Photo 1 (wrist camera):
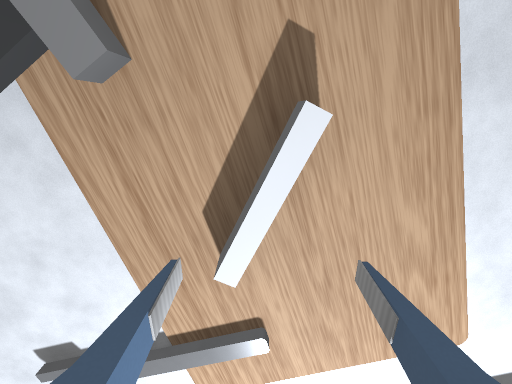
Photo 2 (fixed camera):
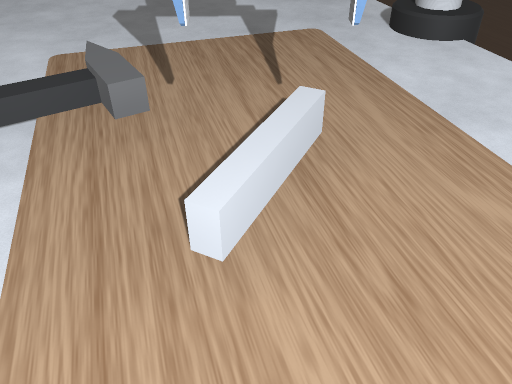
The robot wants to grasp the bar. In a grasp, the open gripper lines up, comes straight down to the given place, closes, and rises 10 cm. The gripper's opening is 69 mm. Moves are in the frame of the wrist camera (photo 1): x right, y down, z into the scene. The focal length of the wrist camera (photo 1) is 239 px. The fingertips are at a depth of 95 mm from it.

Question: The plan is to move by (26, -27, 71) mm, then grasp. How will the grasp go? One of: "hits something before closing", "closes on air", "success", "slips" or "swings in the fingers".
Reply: hits something before closing
